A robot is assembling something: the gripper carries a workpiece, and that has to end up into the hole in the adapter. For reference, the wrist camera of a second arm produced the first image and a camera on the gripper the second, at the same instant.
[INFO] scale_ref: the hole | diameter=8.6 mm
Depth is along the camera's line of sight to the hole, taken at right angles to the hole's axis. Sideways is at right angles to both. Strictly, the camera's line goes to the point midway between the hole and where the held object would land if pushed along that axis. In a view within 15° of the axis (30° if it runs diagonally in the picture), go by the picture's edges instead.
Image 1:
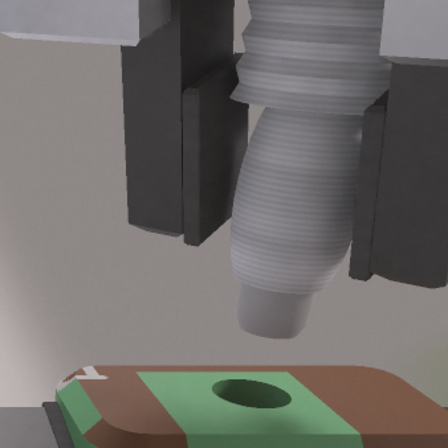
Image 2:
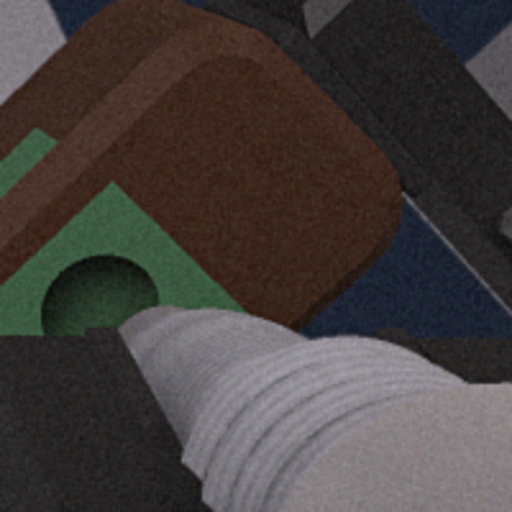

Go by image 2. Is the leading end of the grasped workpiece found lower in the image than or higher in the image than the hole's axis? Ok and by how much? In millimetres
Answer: lower, 0.4 mm
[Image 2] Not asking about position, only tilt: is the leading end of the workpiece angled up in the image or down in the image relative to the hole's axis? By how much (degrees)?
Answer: down, 1°
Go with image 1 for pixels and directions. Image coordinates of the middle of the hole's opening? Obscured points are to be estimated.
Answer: (251, 393)
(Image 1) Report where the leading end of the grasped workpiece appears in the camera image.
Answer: (268, 329)
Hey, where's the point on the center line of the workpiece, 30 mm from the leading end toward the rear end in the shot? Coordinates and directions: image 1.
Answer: (330, 52)
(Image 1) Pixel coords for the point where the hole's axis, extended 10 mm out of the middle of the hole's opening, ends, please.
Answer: (266, 312)
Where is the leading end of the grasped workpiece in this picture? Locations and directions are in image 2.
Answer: (152, 352)
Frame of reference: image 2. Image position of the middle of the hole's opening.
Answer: (100, 311)
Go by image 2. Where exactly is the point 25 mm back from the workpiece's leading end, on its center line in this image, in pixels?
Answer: (329, 482)
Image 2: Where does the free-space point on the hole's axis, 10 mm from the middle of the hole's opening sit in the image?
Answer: (151, 354)
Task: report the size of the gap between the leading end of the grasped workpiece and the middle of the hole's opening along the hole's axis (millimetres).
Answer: 8.2 mm
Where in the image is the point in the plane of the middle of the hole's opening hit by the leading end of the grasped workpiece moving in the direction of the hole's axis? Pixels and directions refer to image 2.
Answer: (110, 317)
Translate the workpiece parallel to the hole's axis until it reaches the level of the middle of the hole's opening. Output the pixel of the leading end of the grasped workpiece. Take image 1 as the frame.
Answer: (255, 396)
